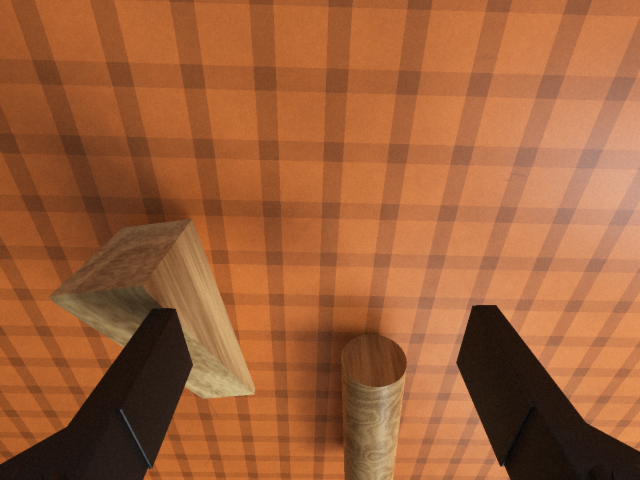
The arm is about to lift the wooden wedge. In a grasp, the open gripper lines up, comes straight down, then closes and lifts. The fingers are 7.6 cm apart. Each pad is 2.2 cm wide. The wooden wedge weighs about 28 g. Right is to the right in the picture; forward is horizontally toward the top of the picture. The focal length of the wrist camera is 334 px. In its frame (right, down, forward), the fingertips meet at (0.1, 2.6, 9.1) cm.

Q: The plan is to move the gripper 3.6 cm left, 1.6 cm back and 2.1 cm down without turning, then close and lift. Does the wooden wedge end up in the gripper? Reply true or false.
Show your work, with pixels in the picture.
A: Open fingertips: (112, 325) and (328, 322)
Their height above the table: 1.6 cm
Way in: clear.
The fingers overlap it by 1.4 cm from their tips.
Width at the pads: 2.4 cm
Once gripped, the pads press on it head-on.
Weight: about 28 g
Center of mass: (177, 319), 0.1 cm horizontally from the middle of where it's gripped
The pads can hold that.
Answer: true

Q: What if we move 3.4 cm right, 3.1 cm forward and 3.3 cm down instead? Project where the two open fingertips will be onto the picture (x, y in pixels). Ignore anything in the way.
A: (311, 185) and (556, 182)

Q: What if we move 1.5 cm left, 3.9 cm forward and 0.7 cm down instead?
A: (93, 194) and (422, 190)
